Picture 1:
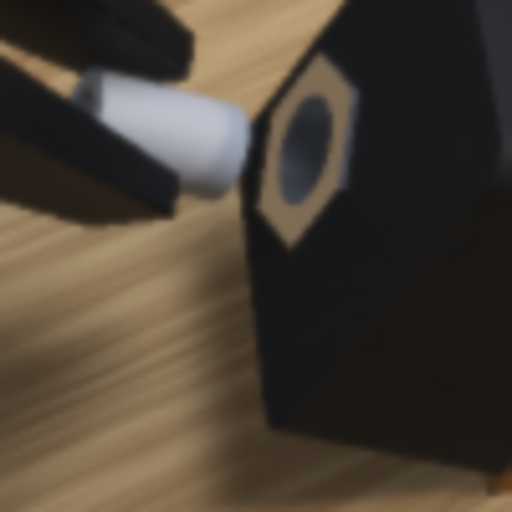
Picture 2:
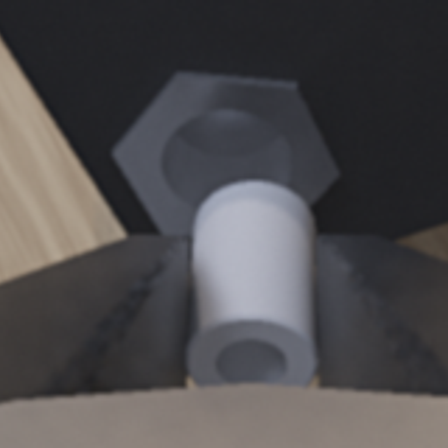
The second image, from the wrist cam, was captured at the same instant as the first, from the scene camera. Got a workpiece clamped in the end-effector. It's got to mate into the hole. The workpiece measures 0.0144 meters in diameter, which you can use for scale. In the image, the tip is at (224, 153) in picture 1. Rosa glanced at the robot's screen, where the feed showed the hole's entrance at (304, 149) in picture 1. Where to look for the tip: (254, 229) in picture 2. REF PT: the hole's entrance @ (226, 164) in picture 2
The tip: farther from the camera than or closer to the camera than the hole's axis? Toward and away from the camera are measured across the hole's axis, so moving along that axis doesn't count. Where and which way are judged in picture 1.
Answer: Closer

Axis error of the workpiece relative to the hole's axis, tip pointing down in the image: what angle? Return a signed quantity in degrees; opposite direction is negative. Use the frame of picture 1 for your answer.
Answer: 1

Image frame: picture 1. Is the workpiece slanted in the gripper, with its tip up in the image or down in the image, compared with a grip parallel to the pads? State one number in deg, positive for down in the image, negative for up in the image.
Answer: 1

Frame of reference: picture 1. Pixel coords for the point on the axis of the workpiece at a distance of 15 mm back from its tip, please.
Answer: (132, 129)

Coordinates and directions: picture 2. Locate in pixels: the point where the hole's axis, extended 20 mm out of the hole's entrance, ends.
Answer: (223, 268)

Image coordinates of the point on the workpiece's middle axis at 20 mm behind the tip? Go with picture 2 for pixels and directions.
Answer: (252, 344)

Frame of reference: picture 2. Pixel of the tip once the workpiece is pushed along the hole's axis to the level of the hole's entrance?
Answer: (255, 164)

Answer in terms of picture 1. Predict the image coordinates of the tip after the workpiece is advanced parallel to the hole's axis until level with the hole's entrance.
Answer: (302, 172)
